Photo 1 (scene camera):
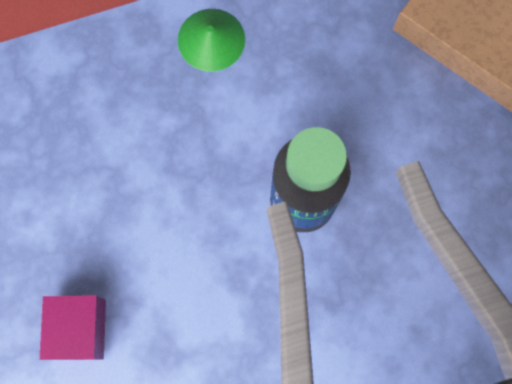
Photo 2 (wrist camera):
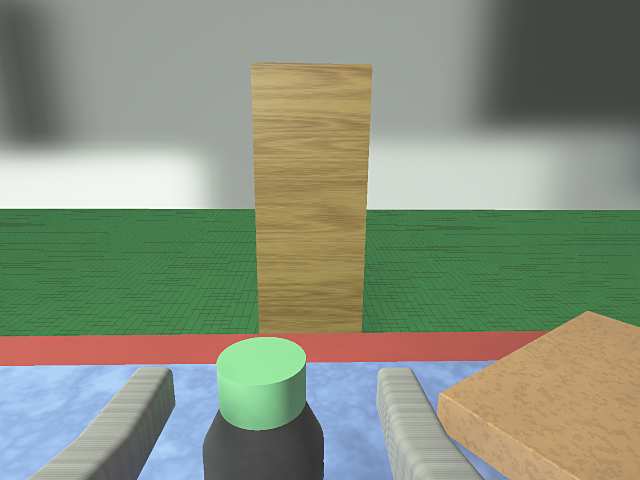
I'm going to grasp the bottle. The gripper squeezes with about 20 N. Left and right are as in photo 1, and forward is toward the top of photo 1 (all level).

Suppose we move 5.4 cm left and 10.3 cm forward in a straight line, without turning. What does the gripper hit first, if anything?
Nothing
